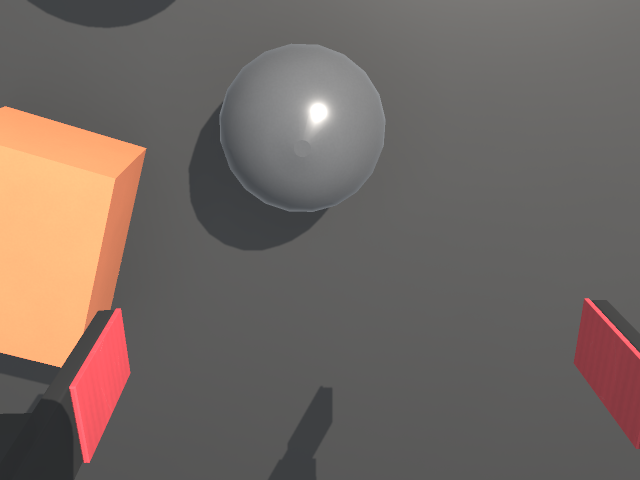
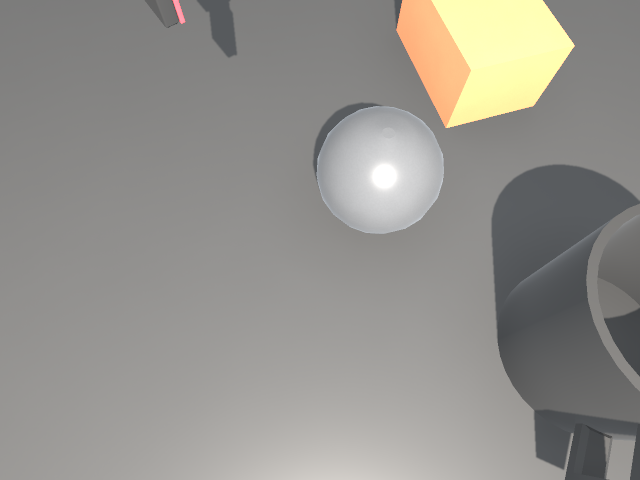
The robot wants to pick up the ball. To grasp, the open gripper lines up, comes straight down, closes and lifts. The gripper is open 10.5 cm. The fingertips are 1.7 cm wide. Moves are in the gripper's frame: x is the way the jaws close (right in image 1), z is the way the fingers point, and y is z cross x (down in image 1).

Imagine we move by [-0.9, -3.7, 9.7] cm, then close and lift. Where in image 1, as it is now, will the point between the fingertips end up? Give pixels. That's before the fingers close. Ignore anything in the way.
[308, 105]

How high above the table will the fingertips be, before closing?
3.8 cm

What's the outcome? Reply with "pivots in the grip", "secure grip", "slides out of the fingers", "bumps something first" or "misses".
secure grip

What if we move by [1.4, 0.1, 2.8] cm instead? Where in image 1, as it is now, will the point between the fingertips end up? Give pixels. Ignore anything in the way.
[395, 285]

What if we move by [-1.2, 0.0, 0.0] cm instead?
[302, 337]

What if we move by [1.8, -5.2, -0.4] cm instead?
[448, 114]

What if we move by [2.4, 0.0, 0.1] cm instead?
[456, 330]

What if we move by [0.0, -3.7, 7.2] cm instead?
[337, 119]

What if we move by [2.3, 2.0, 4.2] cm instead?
[417, 322]

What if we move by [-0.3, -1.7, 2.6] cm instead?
[334, 227]
